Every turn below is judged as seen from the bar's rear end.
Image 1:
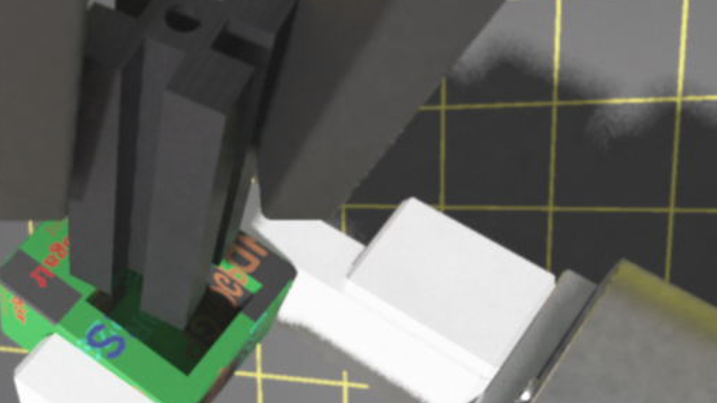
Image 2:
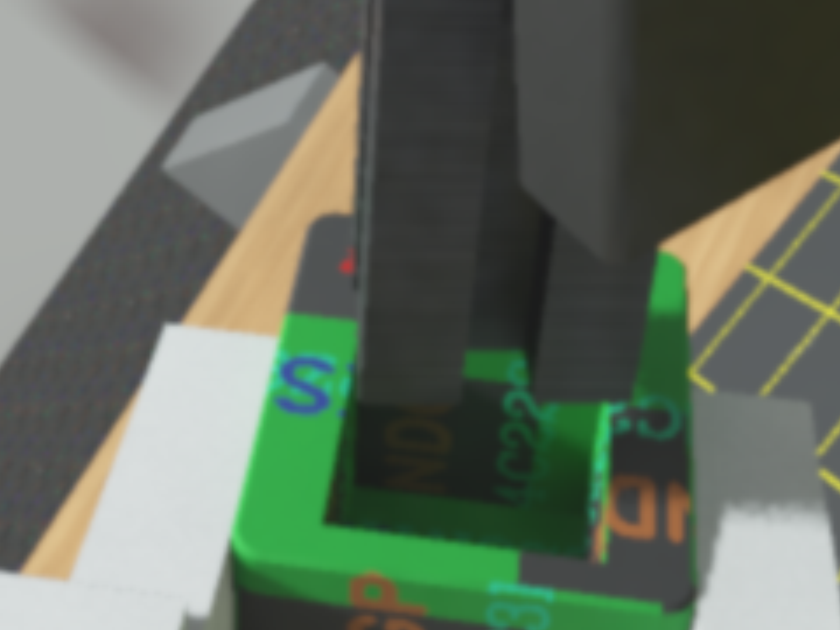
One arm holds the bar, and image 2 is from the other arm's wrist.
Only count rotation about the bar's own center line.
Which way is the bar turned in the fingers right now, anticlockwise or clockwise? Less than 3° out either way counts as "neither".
clockwise

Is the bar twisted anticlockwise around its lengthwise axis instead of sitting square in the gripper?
no
